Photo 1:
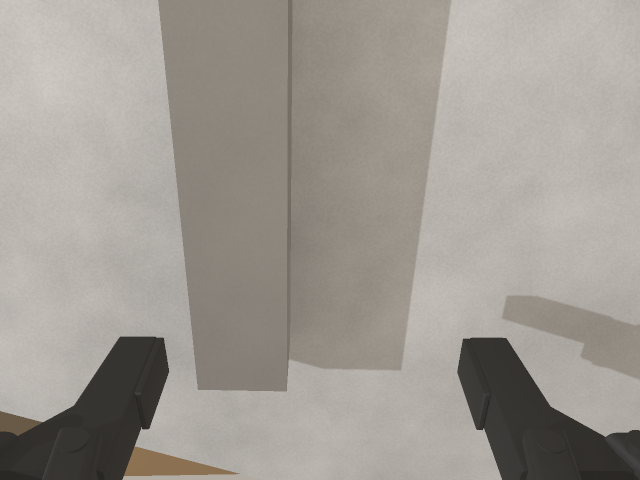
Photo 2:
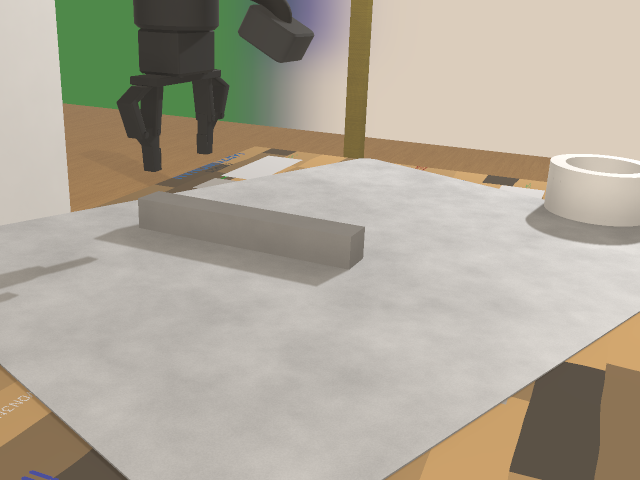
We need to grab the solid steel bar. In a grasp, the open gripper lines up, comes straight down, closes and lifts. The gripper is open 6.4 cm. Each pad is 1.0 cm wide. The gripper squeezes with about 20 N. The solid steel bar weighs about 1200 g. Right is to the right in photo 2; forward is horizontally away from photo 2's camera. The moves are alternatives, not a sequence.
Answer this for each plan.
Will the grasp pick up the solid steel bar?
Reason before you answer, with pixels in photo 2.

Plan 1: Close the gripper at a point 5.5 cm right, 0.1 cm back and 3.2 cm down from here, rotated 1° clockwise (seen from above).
Open fingertips: (227, 211) and (266, 193)
Their height above the table: 3.5 cm
Way in: clear.
Between the pads: nothing. They close 0.9 cm short of it.
Answer: No

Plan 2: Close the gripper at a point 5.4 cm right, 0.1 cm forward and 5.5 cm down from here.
Open fingertips: (227, 238) and (264, 218)
Their height above the table: 1.2 cm
Way in: clear.
The fingers overlap it by 1.5 cm from their tips.
Width at the pads: 2.8 cm
Once gripped, the pads press on it head-on.
Weight: about 1200 g
Center of mass: (246, 227), 0.1 cm horizontally from the middle of where it's gripped
The pads can hold that.
Answer: Yes
